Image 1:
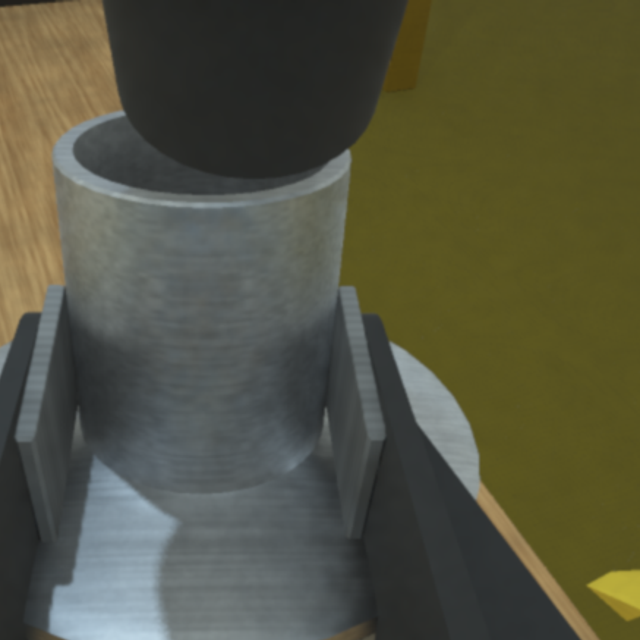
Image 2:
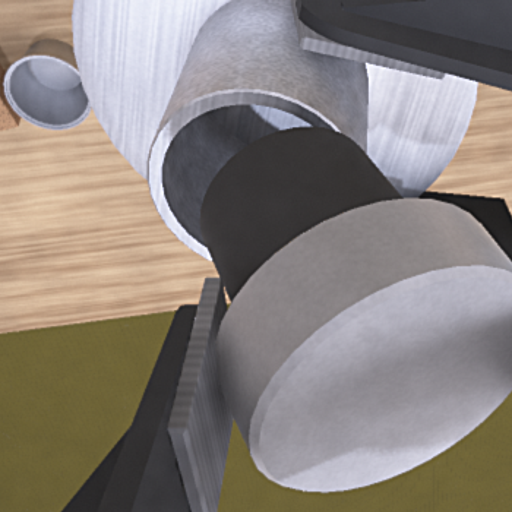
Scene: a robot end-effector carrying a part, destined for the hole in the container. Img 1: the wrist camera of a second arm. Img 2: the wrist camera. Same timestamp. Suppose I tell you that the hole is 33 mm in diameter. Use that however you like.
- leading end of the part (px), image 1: (248, 79)
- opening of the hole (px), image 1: (203, 145)
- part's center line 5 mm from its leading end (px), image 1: (250, 43)
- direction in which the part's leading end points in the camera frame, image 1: [-0.05, 0.49, 0.87]
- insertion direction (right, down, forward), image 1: [-0.03, 0.84, 0.55]
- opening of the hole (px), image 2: (257, 191)
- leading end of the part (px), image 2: (290, 206)
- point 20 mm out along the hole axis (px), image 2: (243, 260)
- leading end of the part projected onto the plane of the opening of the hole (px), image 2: (295, 174)
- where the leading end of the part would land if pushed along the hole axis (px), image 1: (245, 161)

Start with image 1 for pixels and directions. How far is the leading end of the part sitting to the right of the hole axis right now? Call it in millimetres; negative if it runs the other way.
5.4

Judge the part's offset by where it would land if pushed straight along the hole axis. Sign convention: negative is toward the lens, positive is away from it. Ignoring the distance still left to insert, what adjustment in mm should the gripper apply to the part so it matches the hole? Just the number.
5.4

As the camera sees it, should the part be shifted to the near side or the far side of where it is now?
the far side

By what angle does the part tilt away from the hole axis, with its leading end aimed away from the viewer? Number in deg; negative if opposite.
27

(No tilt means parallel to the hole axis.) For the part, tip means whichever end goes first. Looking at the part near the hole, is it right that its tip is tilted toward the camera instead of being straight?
No

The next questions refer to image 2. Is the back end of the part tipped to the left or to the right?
right

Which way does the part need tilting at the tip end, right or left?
Right
